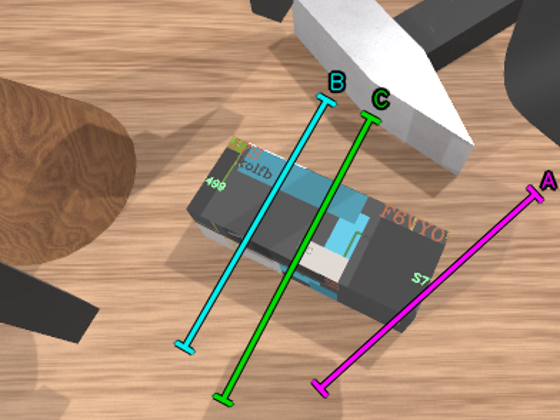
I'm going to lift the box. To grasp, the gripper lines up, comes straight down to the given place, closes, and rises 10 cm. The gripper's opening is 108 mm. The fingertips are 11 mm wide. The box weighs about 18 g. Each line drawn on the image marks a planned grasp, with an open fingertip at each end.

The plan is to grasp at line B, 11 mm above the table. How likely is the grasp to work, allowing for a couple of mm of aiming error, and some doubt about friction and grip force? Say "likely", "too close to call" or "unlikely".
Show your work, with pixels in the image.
Open fingertips: (184, 347) and (326, 100)
Way in: clear.
The fingers overlap it by 17 mm from their tips.
Width at the pads: 31 mm
Once gripped, the pads press on it head-on.
Weight: about 18 g
Center of mass: (317, 234), 23 mm horizontally from the middle of where it's gripped
The pads can hold that.
Answer: likely
